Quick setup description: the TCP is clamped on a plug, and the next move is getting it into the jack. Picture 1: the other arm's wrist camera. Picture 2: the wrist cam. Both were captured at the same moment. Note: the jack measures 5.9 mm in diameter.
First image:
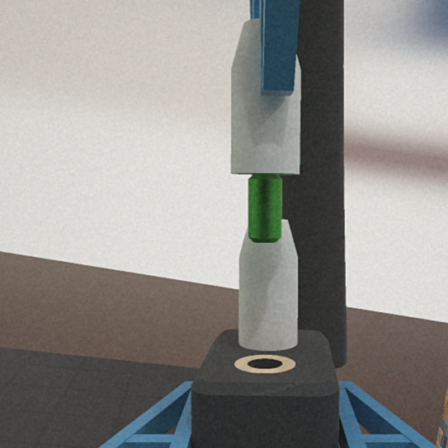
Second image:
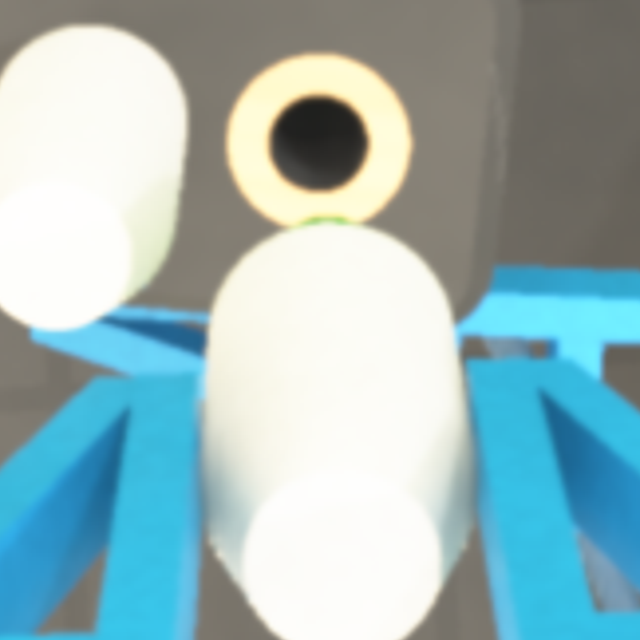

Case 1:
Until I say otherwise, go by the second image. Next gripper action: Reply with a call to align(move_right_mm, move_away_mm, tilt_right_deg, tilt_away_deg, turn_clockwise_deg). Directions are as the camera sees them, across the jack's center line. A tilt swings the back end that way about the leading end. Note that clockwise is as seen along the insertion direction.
align(-0.1, -0.1, 0, 0, 0)

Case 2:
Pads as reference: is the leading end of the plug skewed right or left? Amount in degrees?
0.0°
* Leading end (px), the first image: (264,242)
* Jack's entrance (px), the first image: (264,363)
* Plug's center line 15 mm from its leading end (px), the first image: (265,148)
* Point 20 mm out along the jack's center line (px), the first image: (265,244)
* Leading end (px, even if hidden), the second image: (327,263)
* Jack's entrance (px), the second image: (318,143)
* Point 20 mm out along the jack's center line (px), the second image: (324,259)
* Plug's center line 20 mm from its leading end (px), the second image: (334,417)
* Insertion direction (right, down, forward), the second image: [0.02, -0.13, 0.99]
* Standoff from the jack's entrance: 20.4 mm
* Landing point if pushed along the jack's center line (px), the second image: (321,144)
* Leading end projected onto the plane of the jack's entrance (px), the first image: (264,364)
